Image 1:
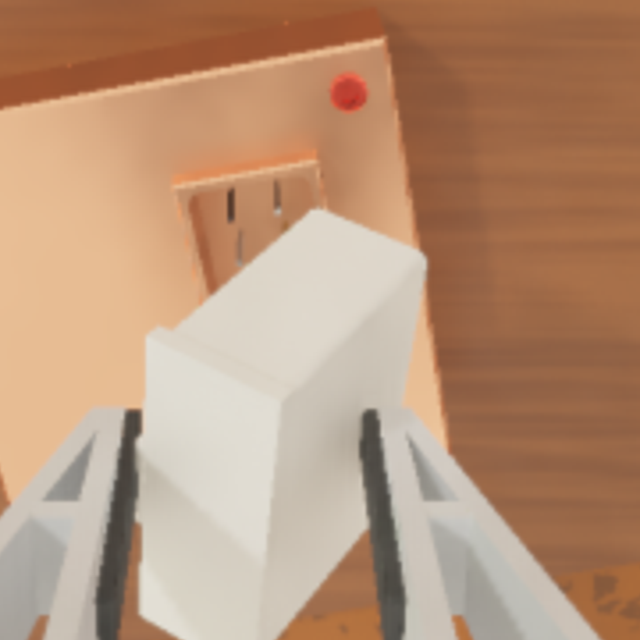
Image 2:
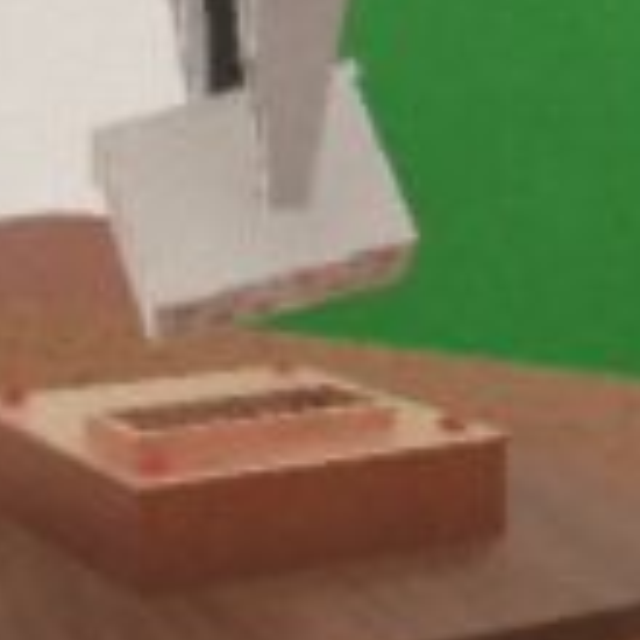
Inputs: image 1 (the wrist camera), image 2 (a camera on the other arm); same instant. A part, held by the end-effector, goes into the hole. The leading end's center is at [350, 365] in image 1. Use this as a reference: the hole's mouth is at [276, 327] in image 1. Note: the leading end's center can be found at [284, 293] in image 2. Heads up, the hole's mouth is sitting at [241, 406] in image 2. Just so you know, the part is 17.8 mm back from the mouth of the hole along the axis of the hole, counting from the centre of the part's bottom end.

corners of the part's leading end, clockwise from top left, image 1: [311, 203], [429, 253], [384, 510], [284, 459]
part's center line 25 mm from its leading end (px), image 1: [228, 493]
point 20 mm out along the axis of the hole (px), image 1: [279, 405]
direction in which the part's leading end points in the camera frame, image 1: [0.53, -0.48, 0.69]
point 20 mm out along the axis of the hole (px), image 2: [240, 272]
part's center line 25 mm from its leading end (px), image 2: [228, 144]
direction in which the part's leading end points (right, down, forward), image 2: [0.32, 0.87, -0.37]
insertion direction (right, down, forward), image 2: [0.01, 0.99, 0.13]
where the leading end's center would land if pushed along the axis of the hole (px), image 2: [284, 416]
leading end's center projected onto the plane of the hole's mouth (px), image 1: [341, 299]

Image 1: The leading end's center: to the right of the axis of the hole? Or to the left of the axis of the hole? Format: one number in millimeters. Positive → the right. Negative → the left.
8.5

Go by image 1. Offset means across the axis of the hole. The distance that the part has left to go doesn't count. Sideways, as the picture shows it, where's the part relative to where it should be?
Too far right

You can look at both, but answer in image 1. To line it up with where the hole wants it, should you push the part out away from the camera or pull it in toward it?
Push out

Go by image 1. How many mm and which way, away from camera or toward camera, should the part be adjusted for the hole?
3.2 mm away from the camera.

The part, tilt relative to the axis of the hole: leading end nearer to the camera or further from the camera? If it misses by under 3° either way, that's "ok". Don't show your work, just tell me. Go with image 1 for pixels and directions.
nearer

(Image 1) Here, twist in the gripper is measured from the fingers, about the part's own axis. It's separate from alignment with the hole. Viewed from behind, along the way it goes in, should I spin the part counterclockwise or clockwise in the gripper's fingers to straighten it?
counterclockwise

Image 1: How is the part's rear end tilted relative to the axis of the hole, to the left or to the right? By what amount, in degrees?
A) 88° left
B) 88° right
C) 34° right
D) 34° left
D

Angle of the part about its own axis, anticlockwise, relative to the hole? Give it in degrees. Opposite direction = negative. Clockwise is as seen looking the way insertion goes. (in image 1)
-19

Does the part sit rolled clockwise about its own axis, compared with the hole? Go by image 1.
yes

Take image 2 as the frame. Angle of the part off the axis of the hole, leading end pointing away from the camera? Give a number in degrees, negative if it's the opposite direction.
-30

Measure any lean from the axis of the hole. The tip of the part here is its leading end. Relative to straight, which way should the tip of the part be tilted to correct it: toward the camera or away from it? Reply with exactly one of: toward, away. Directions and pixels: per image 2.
away
